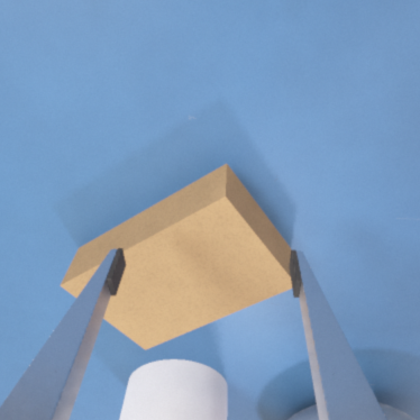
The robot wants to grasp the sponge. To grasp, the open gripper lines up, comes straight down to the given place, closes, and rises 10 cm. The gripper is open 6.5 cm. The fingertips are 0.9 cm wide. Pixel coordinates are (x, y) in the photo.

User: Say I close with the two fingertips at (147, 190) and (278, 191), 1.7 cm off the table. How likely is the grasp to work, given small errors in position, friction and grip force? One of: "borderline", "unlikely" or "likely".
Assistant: unlikely
